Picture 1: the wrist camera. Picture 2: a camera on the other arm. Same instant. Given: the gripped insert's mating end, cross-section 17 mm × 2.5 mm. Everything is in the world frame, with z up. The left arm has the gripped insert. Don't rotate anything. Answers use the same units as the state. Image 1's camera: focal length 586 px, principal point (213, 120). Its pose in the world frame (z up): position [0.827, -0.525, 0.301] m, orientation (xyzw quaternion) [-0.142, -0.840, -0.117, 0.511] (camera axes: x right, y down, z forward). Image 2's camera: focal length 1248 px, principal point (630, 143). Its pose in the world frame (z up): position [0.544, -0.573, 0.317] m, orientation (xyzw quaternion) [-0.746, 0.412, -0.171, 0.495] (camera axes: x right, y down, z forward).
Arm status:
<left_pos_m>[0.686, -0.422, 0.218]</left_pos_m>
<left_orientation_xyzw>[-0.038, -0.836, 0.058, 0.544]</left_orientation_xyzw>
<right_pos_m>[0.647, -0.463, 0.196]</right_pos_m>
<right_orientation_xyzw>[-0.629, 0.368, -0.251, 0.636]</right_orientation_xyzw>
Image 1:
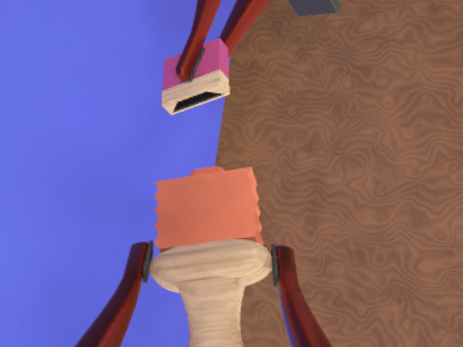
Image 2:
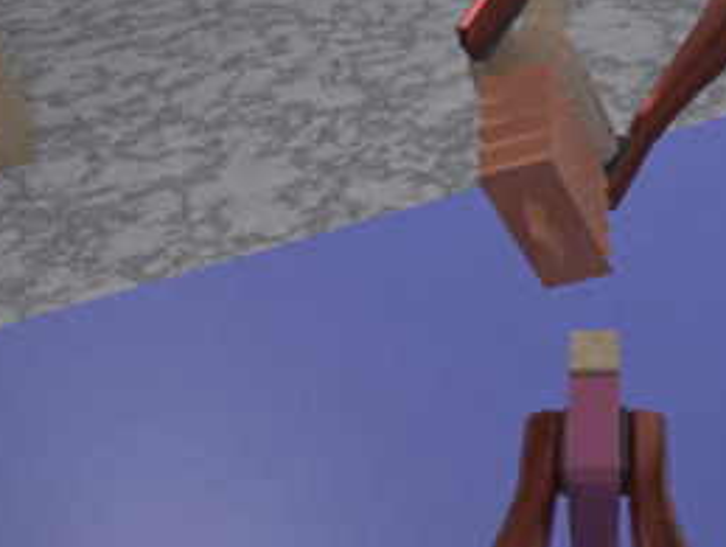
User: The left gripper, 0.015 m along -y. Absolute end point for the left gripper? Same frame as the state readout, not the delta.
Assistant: [0.686, -0.437, 0.218]

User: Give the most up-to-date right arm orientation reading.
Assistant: [-0.629, 0.368, -0.251, 0.636]

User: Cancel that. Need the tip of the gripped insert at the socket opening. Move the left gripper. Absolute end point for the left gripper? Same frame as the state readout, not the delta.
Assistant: [0.672, -0.442, 0.209]
